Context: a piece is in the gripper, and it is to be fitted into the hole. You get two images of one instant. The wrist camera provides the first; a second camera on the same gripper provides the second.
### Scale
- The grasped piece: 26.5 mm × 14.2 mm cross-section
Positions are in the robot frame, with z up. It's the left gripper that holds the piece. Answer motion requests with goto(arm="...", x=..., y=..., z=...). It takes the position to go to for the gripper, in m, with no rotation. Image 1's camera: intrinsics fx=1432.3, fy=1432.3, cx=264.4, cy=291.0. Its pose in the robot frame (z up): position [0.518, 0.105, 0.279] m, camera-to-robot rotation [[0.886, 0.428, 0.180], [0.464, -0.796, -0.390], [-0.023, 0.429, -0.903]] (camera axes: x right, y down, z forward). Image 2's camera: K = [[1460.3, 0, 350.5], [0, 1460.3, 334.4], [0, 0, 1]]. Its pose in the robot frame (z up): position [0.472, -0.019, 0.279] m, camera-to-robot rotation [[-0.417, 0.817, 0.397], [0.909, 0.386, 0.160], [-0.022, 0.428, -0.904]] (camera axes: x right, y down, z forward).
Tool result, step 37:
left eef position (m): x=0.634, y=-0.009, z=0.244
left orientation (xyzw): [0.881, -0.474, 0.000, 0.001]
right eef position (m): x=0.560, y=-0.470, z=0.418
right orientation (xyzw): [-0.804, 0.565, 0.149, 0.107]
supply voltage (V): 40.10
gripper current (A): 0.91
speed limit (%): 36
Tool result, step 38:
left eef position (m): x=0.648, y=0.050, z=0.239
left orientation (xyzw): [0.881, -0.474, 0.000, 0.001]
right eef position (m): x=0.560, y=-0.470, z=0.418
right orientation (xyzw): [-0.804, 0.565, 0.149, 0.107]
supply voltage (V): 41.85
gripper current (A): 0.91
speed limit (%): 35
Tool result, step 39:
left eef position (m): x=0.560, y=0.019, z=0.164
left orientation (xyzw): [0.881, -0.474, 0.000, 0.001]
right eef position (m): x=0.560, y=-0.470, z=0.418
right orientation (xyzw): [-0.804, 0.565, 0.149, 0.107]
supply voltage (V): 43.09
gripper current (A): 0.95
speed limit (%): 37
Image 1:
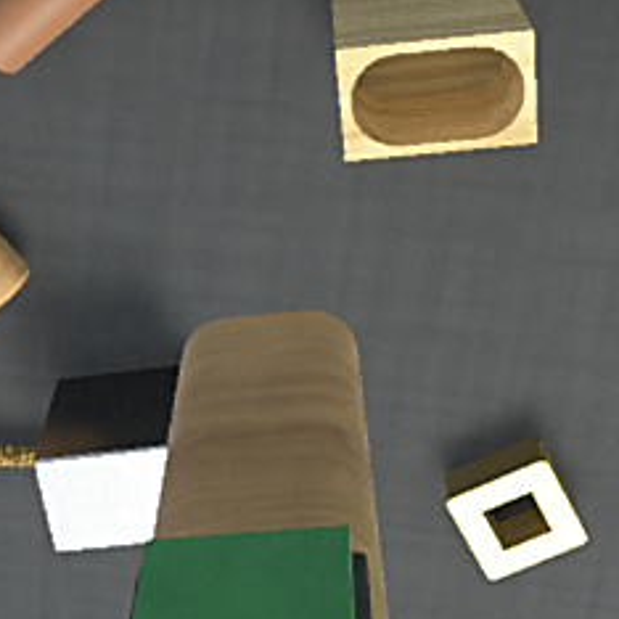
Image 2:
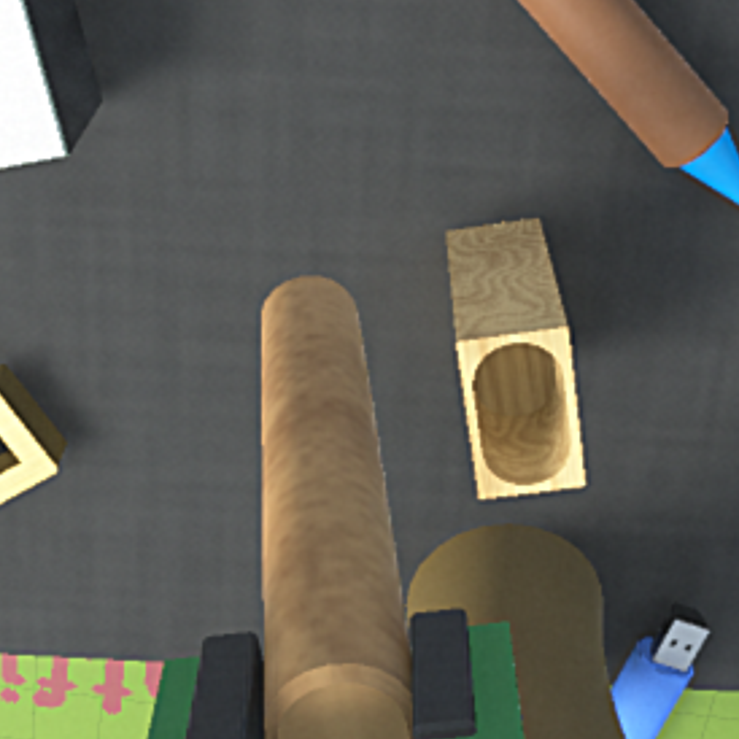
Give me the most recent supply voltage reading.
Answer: 43.09 V
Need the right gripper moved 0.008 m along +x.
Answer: goto(arm="right", x=0.568, y=-0.470, z=0.418)
